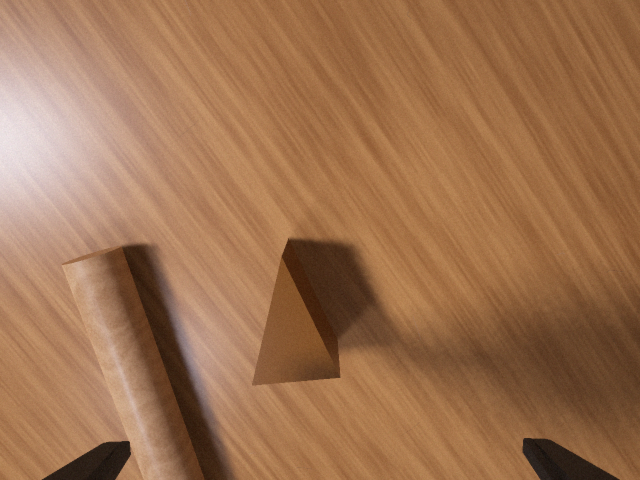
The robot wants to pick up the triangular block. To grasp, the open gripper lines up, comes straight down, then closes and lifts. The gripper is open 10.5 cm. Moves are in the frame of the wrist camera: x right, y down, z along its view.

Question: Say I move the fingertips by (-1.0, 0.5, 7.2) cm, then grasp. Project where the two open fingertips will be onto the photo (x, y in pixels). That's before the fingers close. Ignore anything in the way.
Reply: (174, 384) and (425, 382)

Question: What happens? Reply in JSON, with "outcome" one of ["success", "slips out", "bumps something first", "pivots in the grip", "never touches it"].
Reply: {"outcome": "never touches it"}

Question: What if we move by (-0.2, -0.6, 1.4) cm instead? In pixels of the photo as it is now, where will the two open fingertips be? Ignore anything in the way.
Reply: (143, 405) and (496, 403)

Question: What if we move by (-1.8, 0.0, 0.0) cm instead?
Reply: (64, 447) and (455, 444)

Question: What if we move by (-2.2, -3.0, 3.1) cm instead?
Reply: (99, 316) and (415, 313)

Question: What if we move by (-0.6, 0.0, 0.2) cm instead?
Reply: (111, 443) and (495, 440)
